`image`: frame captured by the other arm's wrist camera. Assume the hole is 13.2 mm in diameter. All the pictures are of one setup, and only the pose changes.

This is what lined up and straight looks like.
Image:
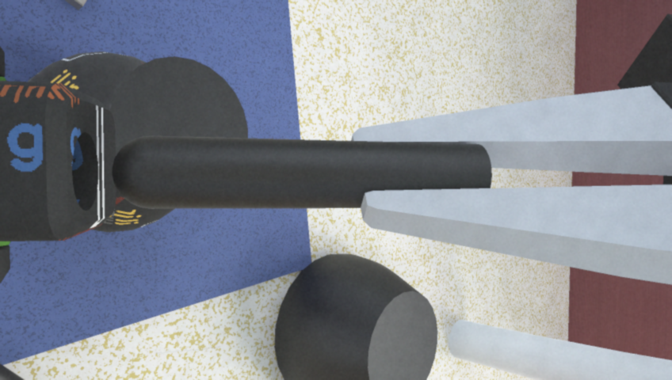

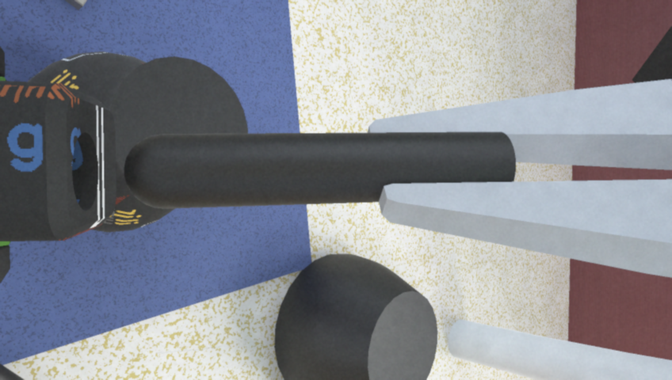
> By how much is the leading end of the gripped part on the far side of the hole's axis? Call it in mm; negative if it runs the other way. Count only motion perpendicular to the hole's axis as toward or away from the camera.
-2
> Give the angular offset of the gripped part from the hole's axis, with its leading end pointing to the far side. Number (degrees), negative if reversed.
+2
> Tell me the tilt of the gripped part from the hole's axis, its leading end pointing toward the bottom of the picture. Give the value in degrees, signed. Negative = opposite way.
+2
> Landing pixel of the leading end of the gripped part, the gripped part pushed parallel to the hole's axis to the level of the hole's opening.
[82, 171]
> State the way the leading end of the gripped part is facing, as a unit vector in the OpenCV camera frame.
[-0.99, 0.03, -0.15]

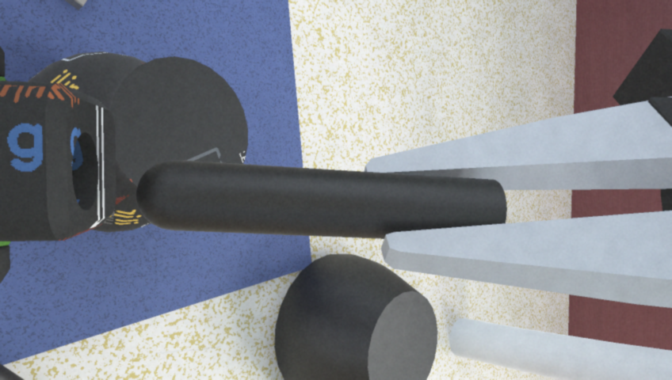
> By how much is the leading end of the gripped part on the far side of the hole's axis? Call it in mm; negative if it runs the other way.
+2
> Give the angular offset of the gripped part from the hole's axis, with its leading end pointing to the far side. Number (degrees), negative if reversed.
+2
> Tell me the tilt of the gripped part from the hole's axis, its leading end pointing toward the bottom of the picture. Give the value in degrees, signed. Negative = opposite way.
-3
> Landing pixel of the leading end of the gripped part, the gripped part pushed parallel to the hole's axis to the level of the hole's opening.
[91, 193]
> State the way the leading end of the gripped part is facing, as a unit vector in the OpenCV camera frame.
[-0.99, -0.05, -0.15]

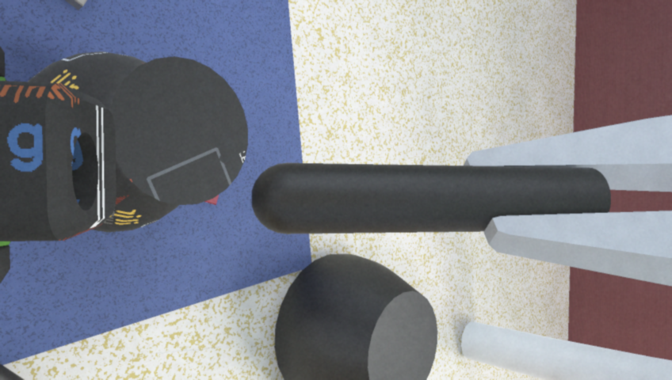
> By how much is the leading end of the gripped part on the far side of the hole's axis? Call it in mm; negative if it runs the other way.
-2
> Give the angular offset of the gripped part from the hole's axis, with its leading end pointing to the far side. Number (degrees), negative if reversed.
0
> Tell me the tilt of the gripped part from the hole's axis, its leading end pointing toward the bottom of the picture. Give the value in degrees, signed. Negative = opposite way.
0
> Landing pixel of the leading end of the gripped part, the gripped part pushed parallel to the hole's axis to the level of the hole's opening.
[81, 198]
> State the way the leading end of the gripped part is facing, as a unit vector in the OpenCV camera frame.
[-0.98, 0.00, -0.19]

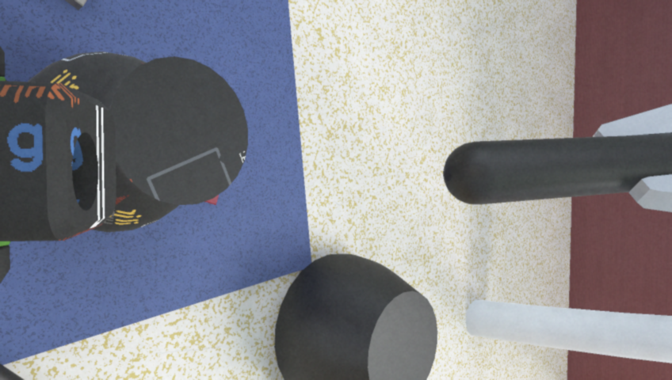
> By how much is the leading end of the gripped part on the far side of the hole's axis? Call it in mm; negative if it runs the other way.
0
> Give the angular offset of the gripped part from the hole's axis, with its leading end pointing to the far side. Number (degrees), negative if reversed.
-7
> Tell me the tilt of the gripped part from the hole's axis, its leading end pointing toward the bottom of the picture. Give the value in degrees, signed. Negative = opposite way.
+4
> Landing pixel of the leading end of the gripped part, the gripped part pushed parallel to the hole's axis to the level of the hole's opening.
[86, 170]
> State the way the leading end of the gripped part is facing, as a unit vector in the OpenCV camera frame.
[-0.95, 0.07, -0.30]

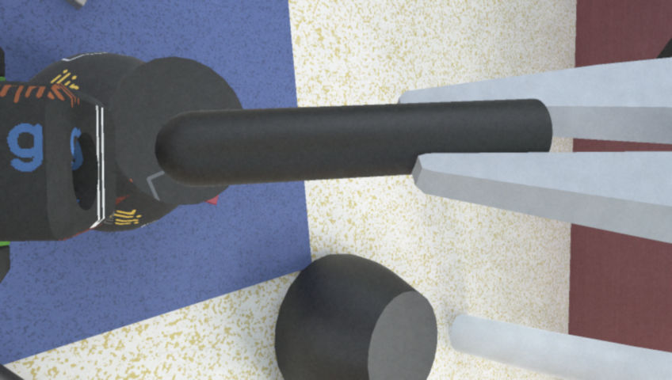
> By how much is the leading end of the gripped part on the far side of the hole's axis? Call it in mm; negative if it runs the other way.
-4
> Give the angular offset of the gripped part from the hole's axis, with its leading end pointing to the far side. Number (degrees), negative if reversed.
+3
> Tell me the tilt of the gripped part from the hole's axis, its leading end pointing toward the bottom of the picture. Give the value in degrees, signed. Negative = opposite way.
+4
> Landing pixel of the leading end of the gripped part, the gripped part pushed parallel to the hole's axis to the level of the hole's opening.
[77, 149]
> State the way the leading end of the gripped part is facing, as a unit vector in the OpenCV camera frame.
[-0.99, 0.06, -0.14]

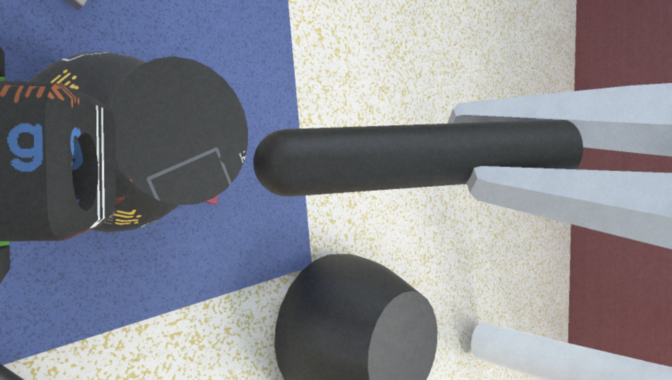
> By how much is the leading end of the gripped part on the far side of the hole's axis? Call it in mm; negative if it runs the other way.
+1
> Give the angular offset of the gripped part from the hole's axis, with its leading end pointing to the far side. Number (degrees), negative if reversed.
-4
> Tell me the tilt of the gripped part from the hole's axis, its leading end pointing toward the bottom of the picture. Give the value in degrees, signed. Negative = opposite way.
+4
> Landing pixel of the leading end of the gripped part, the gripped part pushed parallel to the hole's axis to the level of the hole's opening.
[89, 162]
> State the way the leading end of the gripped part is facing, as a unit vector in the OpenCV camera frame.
[-0.96, 0.07, -0.25]

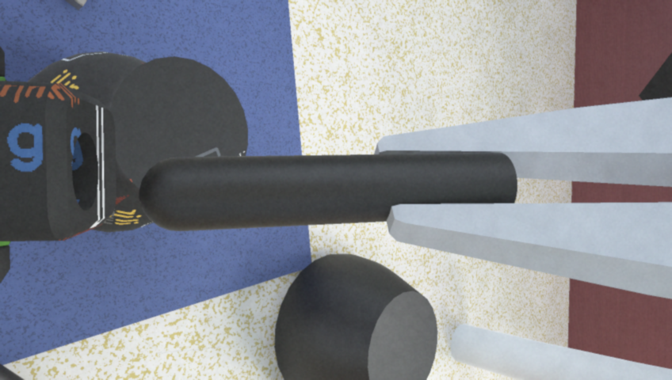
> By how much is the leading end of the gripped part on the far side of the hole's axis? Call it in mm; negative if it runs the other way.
-2
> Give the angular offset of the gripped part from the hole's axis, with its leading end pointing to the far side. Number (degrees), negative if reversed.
-2
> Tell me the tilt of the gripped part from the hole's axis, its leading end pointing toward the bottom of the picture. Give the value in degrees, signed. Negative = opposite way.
+2
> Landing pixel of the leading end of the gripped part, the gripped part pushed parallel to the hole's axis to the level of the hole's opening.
[81, 195]
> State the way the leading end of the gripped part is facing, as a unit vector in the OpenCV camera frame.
[-0.98, 0.03, -0.21]
